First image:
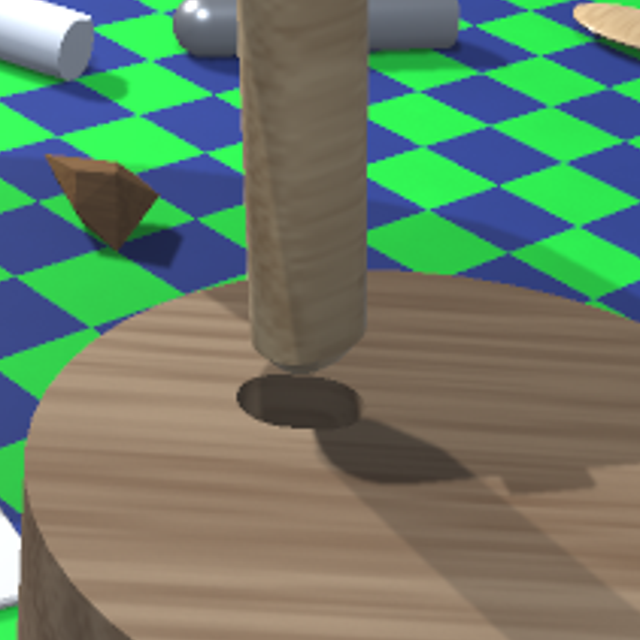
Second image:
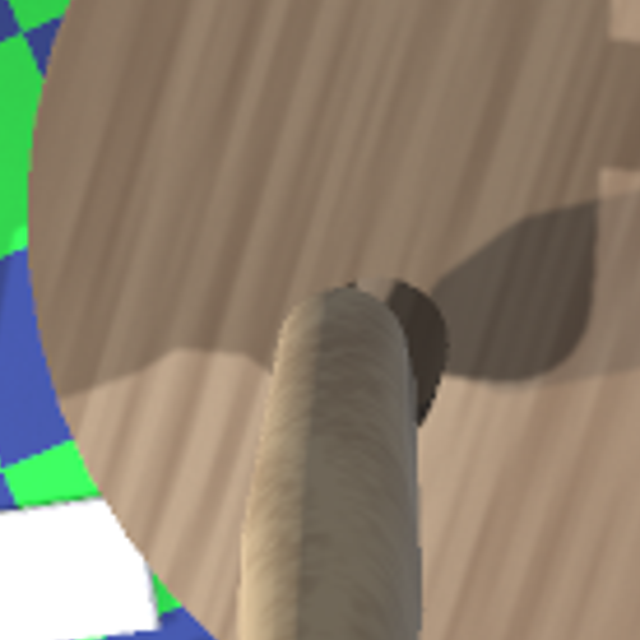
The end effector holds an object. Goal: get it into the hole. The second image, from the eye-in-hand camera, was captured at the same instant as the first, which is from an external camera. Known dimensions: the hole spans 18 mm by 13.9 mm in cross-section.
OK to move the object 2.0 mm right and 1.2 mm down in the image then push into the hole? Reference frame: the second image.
Not yet. Tilt the object's back end 5° left and 9° up in the image, pivoting on its leading end. Twist it 30° clockwise, as seen from its back end. Then make that move, and slide it straight in.
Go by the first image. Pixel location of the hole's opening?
(301, 401)
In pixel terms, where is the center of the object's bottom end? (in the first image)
(308, 354)
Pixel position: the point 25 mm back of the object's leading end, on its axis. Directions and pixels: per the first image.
(306, 203)
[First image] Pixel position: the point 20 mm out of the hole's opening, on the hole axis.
(317, 275)
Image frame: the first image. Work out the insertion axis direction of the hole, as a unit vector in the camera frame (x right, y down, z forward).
[-0.12, 0.84, 0.53]
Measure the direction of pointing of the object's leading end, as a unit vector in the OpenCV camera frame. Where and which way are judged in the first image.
[0.00, 0.77, 0.64]
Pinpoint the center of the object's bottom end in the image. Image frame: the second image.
(347, 359)
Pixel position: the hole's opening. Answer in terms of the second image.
(374, 364)
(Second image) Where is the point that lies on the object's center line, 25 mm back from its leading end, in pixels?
(342, 433)
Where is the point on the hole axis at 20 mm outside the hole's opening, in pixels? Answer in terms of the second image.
(354, 386)
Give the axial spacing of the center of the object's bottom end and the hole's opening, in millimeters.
6.3
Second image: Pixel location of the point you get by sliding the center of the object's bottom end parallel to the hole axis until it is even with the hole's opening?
(354, 352)
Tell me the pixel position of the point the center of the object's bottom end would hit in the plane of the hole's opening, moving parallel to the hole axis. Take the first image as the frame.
(303, 393)
